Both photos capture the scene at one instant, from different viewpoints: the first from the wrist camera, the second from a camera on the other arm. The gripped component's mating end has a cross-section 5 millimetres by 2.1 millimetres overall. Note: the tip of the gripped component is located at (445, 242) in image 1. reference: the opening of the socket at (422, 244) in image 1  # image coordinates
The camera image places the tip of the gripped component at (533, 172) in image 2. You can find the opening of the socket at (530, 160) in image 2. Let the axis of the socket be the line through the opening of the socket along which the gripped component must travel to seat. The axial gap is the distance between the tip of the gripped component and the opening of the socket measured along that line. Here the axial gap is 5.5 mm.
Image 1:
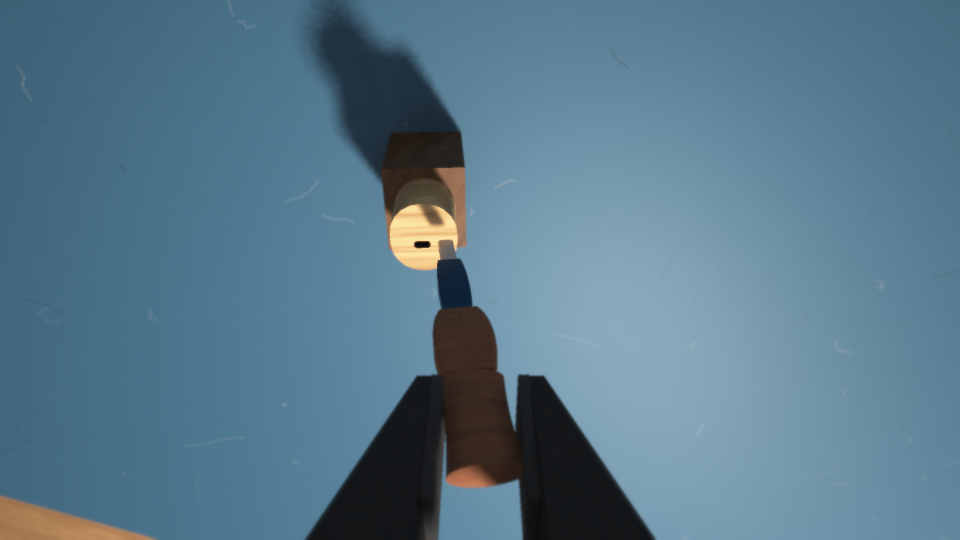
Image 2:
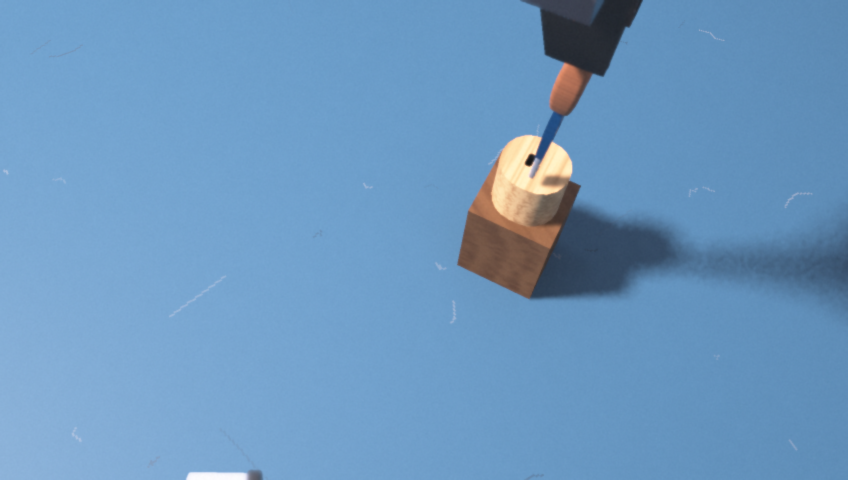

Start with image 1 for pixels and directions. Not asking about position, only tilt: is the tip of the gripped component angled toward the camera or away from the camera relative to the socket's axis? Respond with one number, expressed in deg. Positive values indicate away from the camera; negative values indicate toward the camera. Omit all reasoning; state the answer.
4
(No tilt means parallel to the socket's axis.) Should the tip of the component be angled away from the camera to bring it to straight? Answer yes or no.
no
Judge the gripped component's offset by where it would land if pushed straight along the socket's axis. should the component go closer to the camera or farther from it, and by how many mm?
farther from the camera, 4.0 mm
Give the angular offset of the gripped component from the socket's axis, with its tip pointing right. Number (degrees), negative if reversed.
-4
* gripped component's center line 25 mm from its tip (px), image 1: (451, 278)
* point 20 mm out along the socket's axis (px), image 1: (420, 275)
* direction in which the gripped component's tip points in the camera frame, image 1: [-0.13, -0.45, 0.88]
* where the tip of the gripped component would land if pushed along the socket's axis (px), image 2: (530, 181)
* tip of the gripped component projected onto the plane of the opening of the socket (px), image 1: (445, 234)
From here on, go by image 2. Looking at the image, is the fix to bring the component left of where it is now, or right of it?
The fix is to bring it left.
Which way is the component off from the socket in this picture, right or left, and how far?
Right, 2.2 mm
